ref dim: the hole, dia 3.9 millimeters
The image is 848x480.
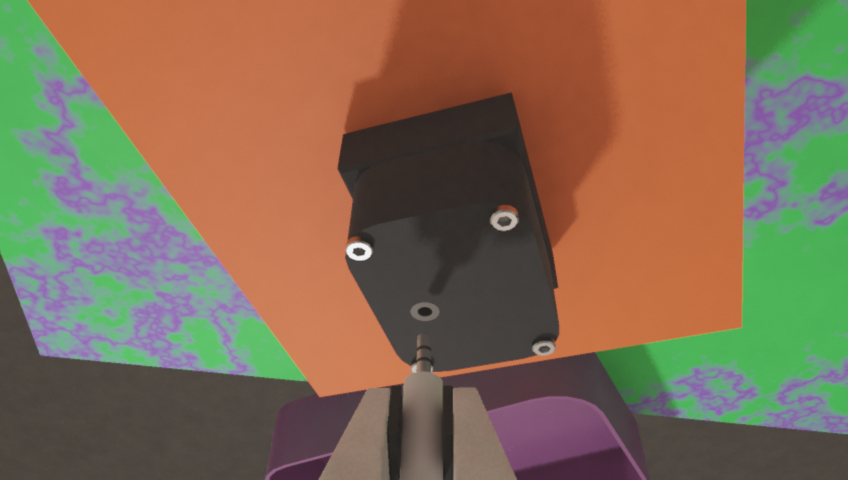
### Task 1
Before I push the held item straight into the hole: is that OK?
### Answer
Yes. It's lined up and straight, so guide it straight in.
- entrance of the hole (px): (424, 311)
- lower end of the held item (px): (424, 336)
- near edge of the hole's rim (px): (425, 306)
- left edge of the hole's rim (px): (417, 311)
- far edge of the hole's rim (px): (424, 316)
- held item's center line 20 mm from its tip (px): (422, 404)
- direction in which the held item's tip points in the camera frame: [0.01, -0.71, 0.71]
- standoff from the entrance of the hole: 8.0 mm
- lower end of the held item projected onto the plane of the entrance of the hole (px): (424, 311)
